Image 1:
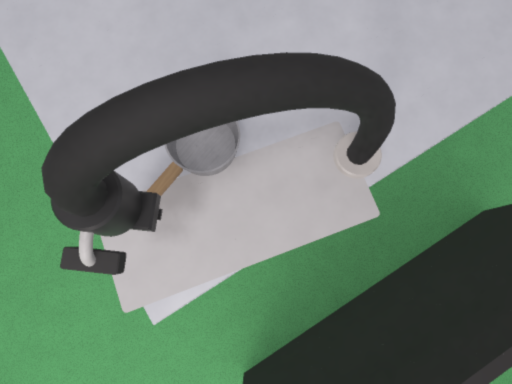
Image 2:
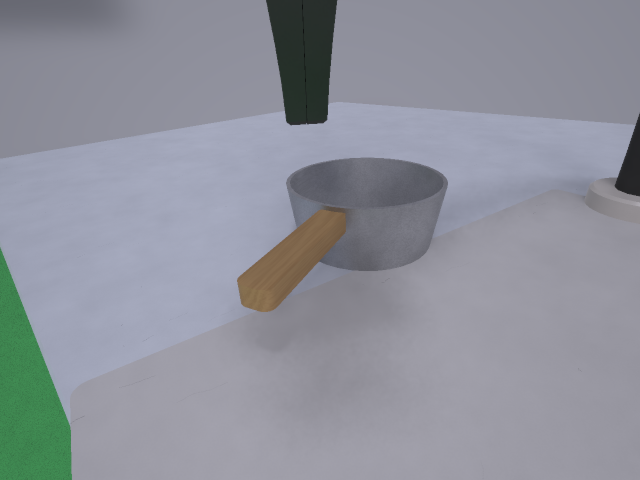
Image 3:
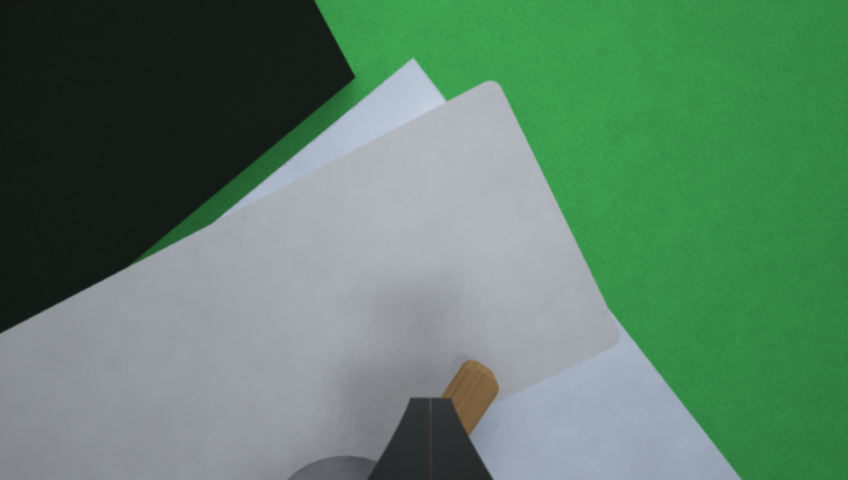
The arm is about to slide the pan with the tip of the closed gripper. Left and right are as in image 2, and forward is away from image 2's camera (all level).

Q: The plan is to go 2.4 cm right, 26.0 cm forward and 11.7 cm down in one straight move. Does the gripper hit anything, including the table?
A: Yes.
